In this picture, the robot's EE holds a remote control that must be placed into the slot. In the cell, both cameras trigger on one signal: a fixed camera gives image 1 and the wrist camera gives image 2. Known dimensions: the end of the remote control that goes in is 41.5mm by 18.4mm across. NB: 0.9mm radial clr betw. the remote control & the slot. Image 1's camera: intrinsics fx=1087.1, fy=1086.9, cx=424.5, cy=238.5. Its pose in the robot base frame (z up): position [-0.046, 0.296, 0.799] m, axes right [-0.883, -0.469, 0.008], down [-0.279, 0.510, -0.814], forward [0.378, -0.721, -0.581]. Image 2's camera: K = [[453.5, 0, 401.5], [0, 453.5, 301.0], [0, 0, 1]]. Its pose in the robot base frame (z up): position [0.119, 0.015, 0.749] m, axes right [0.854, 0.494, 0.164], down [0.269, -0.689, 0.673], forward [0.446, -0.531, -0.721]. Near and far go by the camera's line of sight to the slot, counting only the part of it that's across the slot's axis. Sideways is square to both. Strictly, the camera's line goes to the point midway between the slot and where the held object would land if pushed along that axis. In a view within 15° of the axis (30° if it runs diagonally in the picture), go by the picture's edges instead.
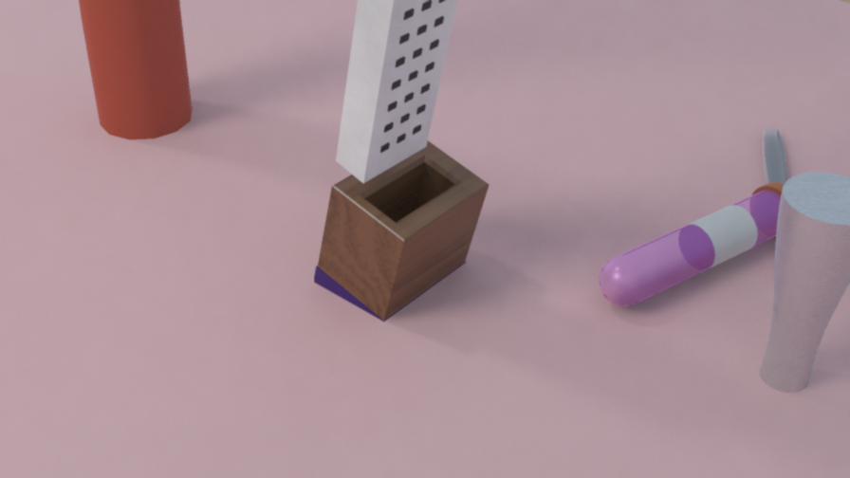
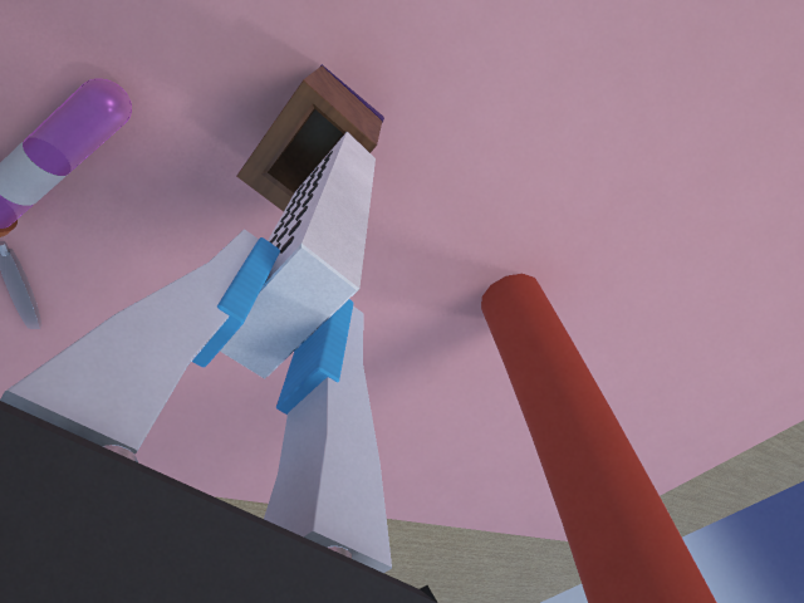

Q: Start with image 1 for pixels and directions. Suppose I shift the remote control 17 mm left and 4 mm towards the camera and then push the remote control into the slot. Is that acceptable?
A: No. That move goes the wrong way. Tilt the remote control's back end 2 degrees away from the camera, pivoting on its tip. Turn it 2 degrees counterclockwise, as seen from its back end. Shift the remote control 17 mm right and 4 mm towards the camera. Then slide it straight in.
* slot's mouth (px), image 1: (411, 188)
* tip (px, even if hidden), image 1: (381, 154)
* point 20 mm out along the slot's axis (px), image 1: (419, 156)
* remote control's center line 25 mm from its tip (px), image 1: (388, 113)
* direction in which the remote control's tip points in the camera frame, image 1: [-0.16, 0.68, 0.72]
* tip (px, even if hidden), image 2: (334, 175)
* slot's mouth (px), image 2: (305, 156)
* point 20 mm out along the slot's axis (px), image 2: (297, 167)
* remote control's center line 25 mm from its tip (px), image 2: (328, 191)
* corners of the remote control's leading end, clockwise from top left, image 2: (347, 133), (374, 158), (322, 214), (296, 192)
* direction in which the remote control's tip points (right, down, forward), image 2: [-0.02, -0.53, 0.85]
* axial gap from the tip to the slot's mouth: 13 mm
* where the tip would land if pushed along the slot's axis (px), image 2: (337, 167)
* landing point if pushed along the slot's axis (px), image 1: (377, 174)
